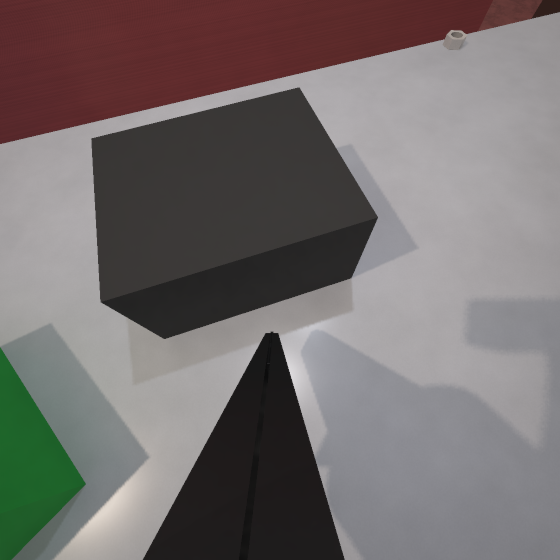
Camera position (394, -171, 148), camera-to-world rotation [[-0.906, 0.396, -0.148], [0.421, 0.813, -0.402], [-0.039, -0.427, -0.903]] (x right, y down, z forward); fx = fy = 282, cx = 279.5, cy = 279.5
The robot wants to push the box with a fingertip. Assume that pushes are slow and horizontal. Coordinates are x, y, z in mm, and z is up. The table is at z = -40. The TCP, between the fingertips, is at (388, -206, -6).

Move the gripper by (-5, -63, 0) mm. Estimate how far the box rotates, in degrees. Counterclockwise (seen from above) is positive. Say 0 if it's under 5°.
0

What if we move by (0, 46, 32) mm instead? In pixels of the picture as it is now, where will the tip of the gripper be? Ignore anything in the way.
(317, 435)

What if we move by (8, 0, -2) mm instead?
(260, 351)

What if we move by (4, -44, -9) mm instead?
(239, 287)

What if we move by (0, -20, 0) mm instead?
(258, 313)
